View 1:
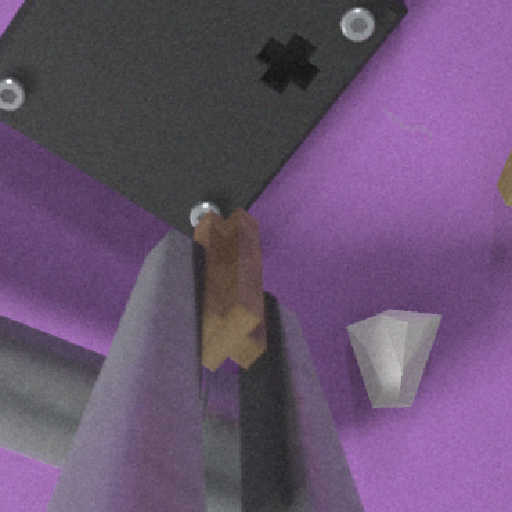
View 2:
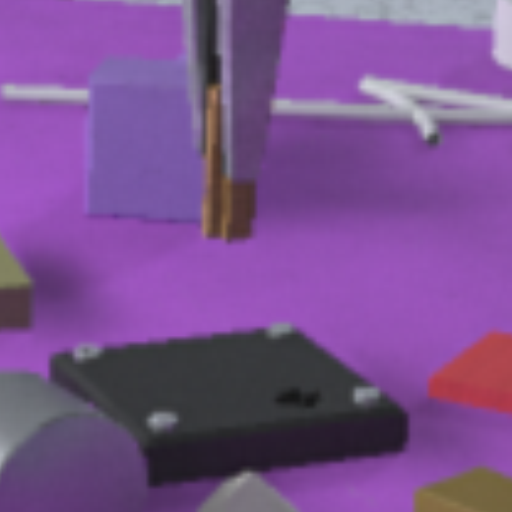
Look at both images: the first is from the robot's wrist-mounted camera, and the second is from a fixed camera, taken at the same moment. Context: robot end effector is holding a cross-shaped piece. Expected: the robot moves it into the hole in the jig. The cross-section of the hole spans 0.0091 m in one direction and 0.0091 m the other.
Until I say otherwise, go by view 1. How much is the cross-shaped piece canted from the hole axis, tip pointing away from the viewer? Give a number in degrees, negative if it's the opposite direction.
+4
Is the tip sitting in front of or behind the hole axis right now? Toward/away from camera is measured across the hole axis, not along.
behind
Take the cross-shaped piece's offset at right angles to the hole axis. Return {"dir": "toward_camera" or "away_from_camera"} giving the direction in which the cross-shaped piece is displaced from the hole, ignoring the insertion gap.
{"dir": "away_from_camera"}
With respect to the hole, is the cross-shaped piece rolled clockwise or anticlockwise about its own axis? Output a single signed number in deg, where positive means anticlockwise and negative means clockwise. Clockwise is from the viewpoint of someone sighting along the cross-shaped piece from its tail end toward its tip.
-4
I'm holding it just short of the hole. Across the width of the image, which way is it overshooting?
To the left.
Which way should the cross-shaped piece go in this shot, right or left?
It should go right.
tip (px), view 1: (228, 236)
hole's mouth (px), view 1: (289, 64)
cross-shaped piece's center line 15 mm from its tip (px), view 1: (227, 292)
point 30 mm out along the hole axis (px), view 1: (301, 148)
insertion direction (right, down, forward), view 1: [0.00, -0.41, 0.91]
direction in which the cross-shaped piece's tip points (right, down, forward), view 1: [0.01, -0.35, 0.94]
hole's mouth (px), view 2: (300, 398)
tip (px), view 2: (227, 236)
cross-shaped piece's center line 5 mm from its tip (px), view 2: (228, 207)
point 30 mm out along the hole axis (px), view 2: (307, 234)
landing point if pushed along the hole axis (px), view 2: (221, 407)
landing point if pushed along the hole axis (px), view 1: (227, 137)
